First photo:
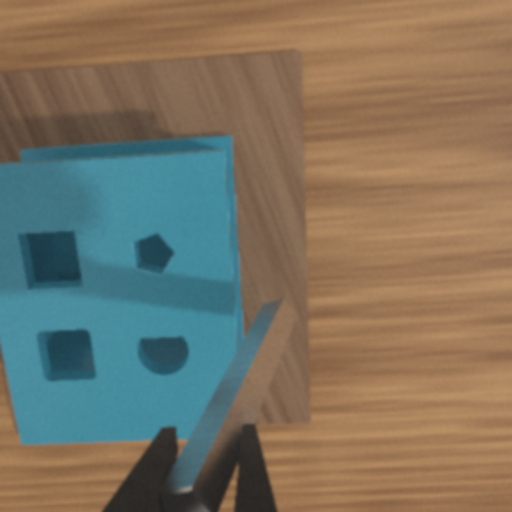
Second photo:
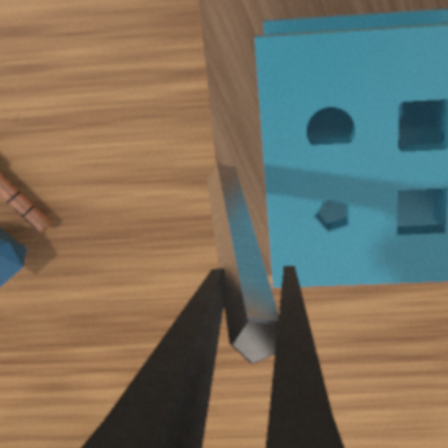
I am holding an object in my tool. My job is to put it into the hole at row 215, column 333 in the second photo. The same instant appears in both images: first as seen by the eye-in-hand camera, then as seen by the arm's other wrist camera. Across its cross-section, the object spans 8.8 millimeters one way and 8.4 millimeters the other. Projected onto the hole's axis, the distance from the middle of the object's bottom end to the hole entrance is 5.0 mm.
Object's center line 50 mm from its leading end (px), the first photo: (236, 405)
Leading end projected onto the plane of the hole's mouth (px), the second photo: (225, 171)
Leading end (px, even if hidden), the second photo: (223, 177)
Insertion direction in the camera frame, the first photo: [0.05, -0.39, 0.92]

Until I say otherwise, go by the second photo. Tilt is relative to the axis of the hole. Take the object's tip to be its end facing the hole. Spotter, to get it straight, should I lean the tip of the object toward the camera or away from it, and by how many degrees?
Toward the camera, 2°

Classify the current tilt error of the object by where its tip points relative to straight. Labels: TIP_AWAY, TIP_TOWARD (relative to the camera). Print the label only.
TIP_AWAY

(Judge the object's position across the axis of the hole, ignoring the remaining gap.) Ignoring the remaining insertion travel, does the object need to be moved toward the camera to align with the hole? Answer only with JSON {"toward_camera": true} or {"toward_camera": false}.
{"toward_camera": false}

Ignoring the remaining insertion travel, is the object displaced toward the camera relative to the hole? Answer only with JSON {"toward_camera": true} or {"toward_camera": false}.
{"toward_camera": true}

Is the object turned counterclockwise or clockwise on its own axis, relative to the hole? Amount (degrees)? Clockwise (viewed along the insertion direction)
0 deg
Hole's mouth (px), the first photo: (152, 254)
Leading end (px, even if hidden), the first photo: (279, 314)
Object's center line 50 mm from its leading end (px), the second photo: (239, 251)
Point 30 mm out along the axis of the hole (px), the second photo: (339, 262)
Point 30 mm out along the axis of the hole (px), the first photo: (131, 289)
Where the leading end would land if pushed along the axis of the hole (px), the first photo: (278, 307)

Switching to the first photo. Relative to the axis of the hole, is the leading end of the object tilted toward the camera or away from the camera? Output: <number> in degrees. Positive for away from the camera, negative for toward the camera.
-4

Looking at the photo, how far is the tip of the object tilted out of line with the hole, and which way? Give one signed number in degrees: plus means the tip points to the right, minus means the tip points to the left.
10°
